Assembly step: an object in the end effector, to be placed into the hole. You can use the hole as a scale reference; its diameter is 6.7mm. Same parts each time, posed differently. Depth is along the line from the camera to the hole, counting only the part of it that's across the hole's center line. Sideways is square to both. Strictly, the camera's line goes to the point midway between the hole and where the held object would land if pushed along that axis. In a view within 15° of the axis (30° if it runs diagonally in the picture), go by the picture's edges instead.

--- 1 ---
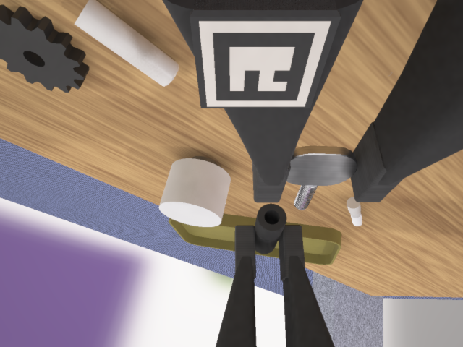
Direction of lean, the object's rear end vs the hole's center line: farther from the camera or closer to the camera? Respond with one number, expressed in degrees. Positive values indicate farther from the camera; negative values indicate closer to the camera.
9

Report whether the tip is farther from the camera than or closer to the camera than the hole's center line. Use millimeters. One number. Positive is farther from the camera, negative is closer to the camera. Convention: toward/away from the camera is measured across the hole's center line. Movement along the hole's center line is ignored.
7
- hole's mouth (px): (271, 217)

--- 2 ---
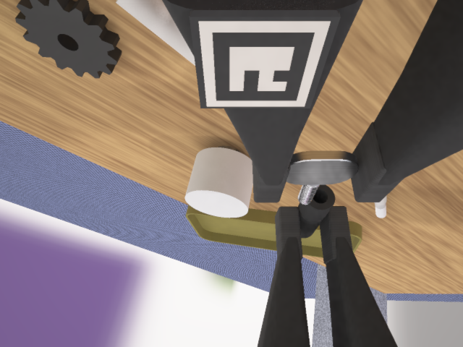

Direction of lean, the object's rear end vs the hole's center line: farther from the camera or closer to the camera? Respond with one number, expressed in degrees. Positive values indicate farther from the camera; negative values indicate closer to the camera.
0

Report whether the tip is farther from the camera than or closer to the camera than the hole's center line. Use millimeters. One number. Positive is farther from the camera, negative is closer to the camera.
-6
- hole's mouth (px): (320, 196)
